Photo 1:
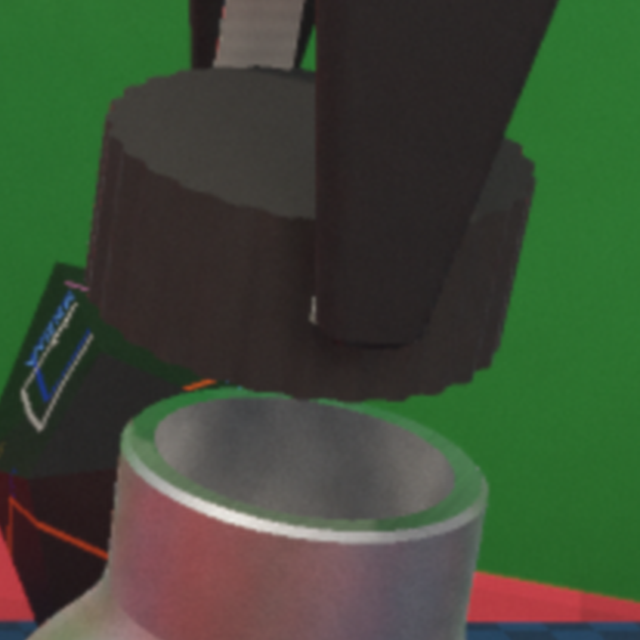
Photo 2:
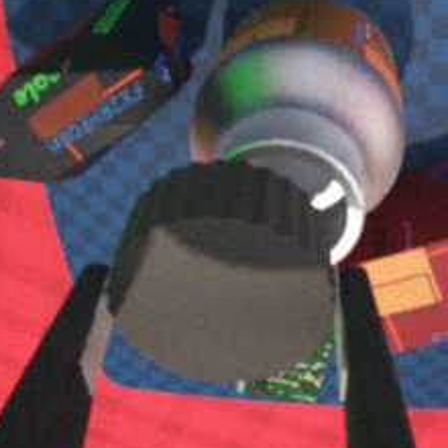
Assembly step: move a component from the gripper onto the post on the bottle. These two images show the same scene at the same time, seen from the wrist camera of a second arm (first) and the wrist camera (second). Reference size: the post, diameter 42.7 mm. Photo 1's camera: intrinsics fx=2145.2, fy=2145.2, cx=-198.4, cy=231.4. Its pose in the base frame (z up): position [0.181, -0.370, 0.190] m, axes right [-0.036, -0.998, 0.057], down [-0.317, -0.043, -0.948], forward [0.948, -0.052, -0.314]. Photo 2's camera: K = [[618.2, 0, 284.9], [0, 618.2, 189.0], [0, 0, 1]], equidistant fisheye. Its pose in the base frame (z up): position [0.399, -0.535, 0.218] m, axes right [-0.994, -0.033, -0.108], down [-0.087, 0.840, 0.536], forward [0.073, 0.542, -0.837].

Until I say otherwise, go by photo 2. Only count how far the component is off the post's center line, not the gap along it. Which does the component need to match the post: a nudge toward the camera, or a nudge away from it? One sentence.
It needs a nudge toward the camera.
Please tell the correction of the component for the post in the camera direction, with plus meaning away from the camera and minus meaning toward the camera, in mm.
-3 mm
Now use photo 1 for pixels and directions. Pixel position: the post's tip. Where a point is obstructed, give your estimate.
(302, 454)
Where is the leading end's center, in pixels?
(288, 303)
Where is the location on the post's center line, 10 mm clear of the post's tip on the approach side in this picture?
(314, 376)
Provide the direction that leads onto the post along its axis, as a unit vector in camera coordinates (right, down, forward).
[-0.06, 0.95, 0.31]
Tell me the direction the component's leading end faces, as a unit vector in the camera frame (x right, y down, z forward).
[-0.06, 0.91, 0.42]
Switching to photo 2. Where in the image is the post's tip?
(280, 214)
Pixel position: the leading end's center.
(226, 248)
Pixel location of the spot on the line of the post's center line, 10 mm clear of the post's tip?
(276, 238)
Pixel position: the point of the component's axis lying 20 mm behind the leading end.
(220, 305)
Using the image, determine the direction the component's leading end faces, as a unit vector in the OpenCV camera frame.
[0.00, -0.54, 0.84]
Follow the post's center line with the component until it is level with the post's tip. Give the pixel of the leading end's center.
(237, 213)
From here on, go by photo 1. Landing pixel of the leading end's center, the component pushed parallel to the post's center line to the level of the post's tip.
(273, 416)
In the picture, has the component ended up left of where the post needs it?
Yes
